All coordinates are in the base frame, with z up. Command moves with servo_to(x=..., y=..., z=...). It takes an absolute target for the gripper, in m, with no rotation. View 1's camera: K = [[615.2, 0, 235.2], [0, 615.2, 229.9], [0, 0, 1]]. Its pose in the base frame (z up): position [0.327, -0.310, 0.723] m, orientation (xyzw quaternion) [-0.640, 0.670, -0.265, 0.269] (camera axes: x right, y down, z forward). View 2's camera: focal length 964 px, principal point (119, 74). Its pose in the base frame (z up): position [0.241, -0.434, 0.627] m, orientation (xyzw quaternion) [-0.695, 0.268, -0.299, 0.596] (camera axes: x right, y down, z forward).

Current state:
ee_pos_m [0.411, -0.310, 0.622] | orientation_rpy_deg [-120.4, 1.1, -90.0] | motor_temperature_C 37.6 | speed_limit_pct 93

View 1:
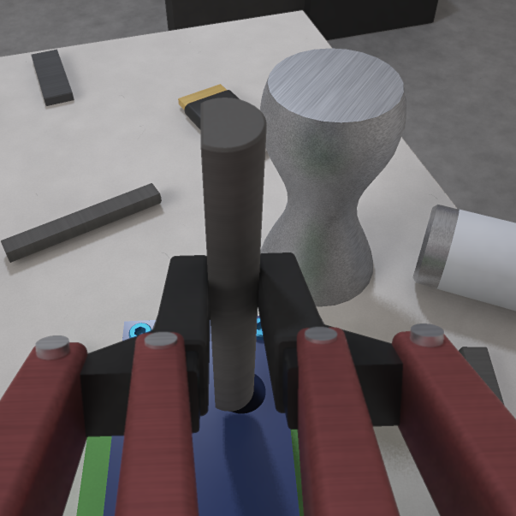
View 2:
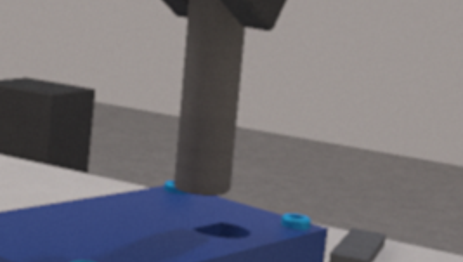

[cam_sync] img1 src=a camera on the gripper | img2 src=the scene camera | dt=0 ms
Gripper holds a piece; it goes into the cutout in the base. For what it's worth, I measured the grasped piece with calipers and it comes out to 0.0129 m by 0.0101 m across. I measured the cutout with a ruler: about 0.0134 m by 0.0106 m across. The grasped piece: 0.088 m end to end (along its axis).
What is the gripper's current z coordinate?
0.622 m
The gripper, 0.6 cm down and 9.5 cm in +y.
servo_to(x=0.411, y=-0.215, z=0.616)
